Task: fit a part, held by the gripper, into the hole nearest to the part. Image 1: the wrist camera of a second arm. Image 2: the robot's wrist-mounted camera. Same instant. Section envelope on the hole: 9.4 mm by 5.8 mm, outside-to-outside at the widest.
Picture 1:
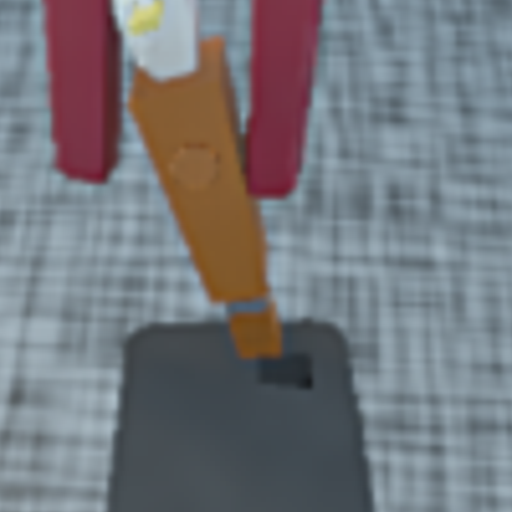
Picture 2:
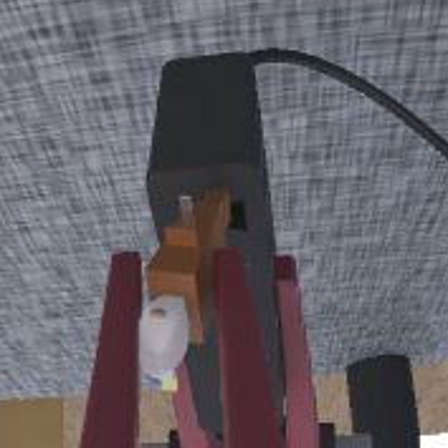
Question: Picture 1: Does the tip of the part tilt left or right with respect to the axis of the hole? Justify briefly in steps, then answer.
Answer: Tip at (260, 344)
30 mm back along its center line: (187, 100)
If it were straight, that would be at (252, 91)
The difference has a component of 65.6 px left
At about 9.37 px/mm, that's 65.6 / 9.37 = 7.0 mm
Its rear end leans asin(7.0 / 30) = 13° that way, so its tip points right
Answer: Right
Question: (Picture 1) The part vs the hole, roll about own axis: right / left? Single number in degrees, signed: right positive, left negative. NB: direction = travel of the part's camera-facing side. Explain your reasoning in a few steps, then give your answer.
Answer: Across its tip, its midline runs from (240, 348) to (281, 339)
Matched to the hole, that would run from (240, 349) to (281, 339)
So it's rolled about 2° left
Answer: -2
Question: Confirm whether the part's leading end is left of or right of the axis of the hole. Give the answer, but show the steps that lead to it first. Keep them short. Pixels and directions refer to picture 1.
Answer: Tip at (260, 344), hole at (284, 370)
Gap along the axis ≈ 0.7 mm
Pushed straight in, it lands at (260, 349)
Its miss has a component of 23.1 px left
Scale that way ≈ 8.82 px/mm
Offset = 23.1 / 8.82 = 2.6 mm
Answer: Left
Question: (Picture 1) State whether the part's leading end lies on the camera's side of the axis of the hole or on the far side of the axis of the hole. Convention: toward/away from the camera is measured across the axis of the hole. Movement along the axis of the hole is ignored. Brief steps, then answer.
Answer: Picture 1: tip at (260, 344), hole at (284, 370)
Picture 2: tip at (219, 200), hole at (232, 216)
Let g be the gap along the axis, d the offset away from picture 1's camera, and s the offset to the right in picture 1
s ≈ -2.6 mm
In picture 1 it looks 3.0 mm out along the axis: 0.89 g + 0.45 d = 3.0
In picture 2 it looks -3.5 mm out along the axis: 0.62 g - 0.78 d - 0.07 s = -3.5
Solving: g = 0.7 mm, d = 5.3 mm
Answer: Far side
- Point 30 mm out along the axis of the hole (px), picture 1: (278, 111)
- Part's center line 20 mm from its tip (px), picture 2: (194, 260)
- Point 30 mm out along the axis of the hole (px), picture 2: (232, 311)
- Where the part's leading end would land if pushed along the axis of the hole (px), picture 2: (219, 199)
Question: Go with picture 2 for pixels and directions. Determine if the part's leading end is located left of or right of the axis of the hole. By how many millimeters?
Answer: 3.1 mm left
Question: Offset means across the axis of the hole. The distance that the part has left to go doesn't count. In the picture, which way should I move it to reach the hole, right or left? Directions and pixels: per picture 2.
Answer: right
